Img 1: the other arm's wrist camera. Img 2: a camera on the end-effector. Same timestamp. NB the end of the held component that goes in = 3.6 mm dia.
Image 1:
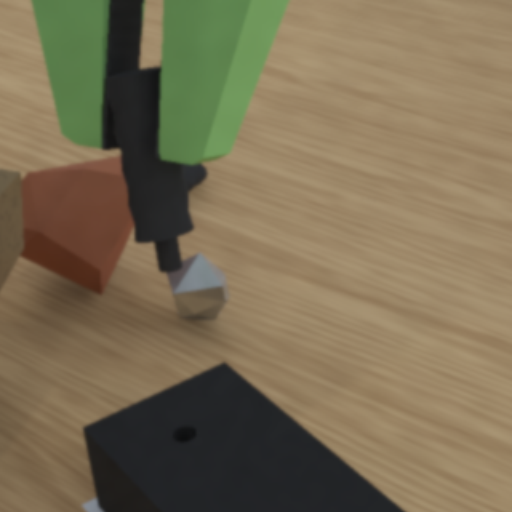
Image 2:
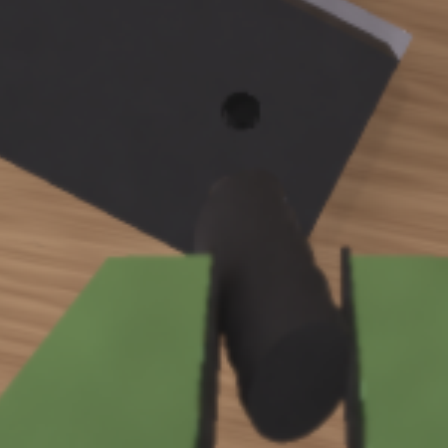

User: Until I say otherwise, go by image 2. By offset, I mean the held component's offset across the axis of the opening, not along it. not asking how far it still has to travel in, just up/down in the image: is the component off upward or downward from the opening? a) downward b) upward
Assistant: a

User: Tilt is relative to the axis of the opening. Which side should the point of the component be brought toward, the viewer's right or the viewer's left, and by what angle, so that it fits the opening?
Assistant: The viewer's right, 11°

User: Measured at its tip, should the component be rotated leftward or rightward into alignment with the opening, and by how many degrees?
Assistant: Rightward, 11°

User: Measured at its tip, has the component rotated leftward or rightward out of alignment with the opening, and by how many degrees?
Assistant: Leftward, 11°

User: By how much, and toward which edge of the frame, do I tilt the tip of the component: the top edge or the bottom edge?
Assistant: 11° toward the bottom edge

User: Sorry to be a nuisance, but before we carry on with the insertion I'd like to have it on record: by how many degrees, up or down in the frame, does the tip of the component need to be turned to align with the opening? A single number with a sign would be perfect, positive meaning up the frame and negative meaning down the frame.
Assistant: -11°
